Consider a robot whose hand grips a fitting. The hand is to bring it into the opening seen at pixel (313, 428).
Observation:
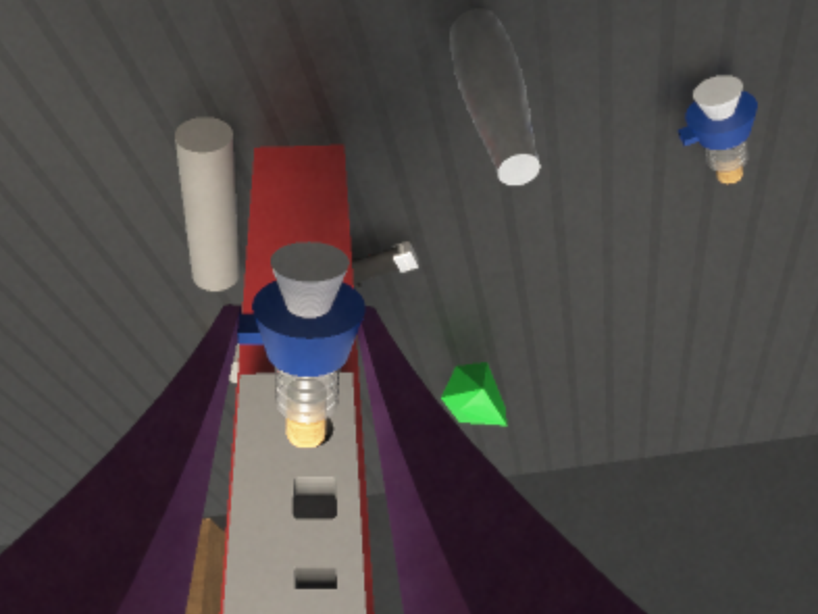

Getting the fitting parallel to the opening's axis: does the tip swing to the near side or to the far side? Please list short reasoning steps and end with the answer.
Tip at [305, 434]
30 mm back along its center line: [308, 330]
If it were straight, that would be at [301, 361]
The difference has a component of 34.3 px to the far side
At about 3.94 px/mm, that's 34.3 / 3.94 = 8.7 mm
Its back end leans asin(8.7 / 30) = 17° that way, so its tip points to the near side
So: far side
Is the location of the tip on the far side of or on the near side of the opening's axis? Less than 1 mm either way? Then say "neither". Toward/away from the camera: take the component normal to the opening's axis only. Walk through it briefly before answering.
Tip at [305, 434], opening at [313, 428]
Gap along the axis ≈ 22.8 mm
Pushed straight in, it lands at [308, 477]
Its miss has a component of 48.8 px to the near side
Scale that way ≈ 3.46 px/mm
Offset = 48.8 / 3.46 = 14.1 mm
So: near side
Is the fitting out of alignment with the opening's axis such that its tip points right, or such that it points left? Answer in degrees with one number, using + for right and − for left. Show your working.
Tip at [305, 434]
30 mm back along its center line: [308, 330]
If it were straight, that would be at [301, 361]
The difference has a component of 8.6 px right
At about 4.82 px/mm, that's 8.6 / 4.82 = 1.8 mm
Its back end leans asin(1.8 / 30) = 3° that way, so its tip points left
So: -3
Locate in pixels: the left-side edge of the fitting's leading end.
[287, 434]
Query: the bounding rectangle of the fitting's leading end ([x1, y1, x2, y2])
[287, 421, 324, 447]
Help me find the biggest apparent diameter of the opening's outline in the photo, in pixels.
38 px
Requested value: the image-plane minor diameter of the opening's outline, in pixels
34 px
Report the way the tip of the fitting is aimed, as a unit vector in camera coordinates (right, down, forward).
[-0.01, 0.85, 0.52]
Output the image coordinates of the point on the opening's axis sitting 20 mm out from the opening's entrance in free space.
[312, 388]
